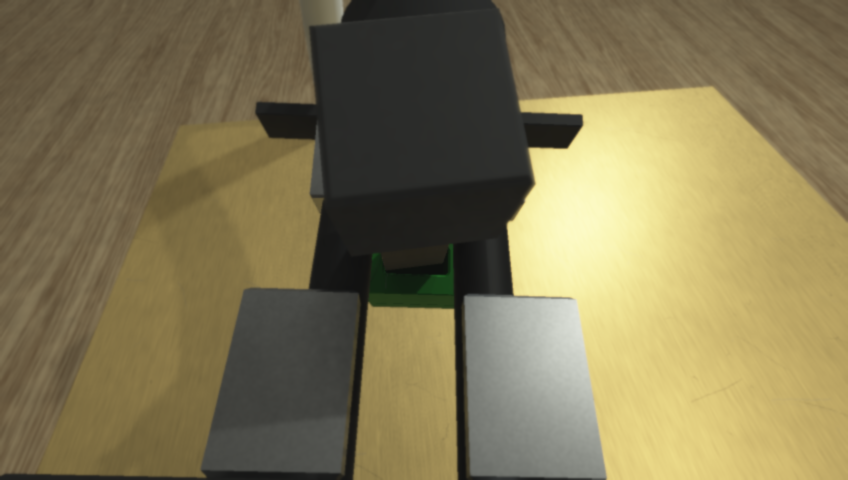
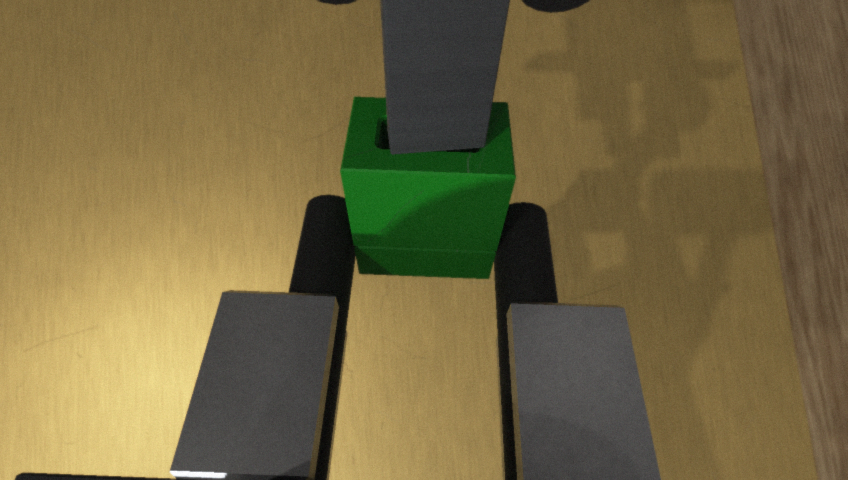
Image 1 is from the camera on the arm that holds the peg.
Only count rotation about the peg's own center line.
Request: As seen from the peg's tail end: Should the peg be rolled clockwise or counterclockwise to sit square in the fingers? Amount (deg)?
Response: clockwise, 9.2°

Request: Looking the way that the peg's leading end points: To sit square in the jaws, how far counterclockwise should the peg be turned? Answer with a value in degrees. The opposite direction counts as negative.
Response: -9.2

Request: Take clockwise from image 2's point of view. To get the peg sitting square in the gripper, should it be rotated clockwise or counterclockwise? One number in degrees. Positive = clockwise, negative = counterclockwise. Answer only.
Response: 9.2

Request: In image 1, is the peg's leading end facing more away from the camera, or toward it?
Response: away

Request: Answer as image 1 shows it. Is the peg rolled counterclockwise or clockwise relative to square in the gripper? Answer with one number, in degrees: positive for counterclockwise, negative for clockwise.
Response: 9.2

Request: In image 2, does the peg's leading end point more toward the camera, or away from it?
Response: away
